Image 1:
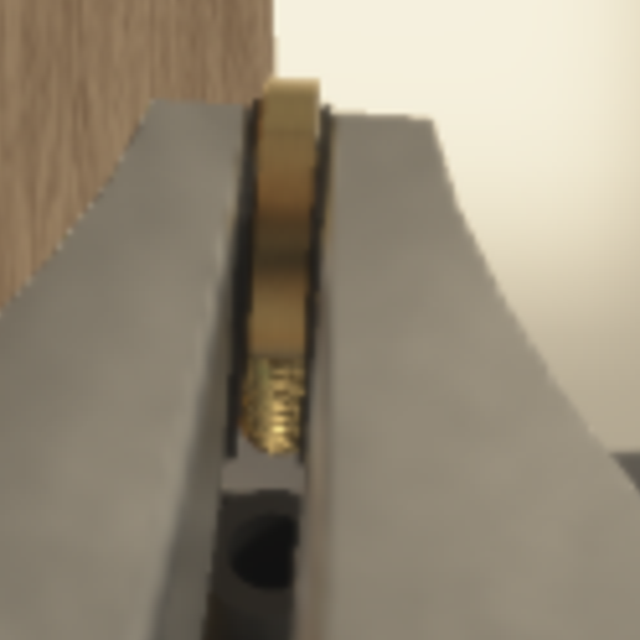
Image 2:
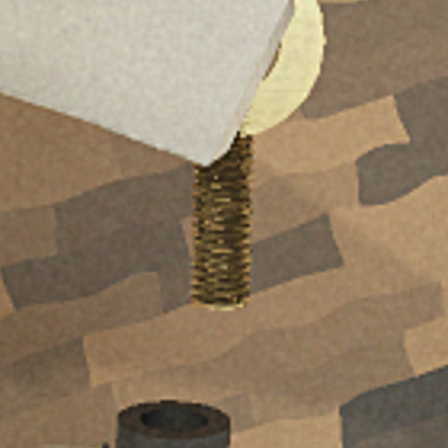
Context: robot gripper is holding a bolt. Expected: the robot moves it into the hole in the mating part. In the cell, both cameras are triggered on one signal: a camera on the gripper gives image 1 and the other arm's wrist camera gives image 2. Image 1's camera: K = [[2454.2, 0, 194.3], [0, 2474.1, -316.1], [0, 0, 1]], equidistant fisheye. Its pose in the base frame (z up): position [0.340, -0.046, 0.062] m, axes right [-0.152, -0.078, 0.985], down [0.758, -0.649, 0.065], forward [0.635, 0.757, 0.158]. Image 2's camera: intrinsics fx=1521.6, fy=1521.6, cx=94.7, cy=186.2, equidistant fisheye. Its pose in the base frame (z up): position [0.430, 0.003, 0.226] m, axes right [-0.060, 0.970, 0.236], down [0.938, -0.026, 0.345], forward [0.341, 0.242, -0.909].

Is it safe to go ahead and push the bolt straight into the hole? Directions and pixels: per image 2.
No. Shift the bolt 4.1 mm left and 0.6 mm to the near side. Then slide it straight in.
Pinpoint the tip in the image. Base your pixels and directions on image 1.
[279, 423]
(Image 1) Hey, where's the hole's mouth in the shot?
[272, 551]
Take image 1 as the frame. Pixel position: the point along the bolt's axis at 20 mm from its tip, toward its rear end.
[283, 267]
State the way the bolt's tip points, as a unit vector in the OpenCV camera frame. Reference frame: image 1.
[0.01, 0.75, 0.66]
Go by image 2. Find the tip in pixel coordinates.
[220, 302]
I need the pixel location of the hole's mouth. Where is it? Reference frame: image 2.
[173, 419]
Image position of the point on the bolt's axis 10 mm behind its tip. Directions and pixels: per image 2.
[222, 201]
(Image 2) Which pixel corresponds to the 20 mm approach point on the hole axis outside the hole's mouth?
[181, 221]
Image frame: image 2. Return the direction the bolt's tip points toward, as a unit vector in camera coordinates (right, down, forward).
[0.00, 0.98, 0.19]
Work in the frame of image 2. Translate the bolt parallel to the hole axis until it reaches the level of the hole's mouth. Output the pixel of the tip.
[214, 419]
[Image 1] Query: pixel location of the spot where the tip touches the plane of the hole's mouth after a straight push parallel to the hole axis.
[275, 505]
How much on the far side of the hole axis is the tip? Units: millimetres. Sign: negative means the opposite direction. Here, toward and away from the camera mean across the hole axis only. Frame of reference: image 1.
4.1
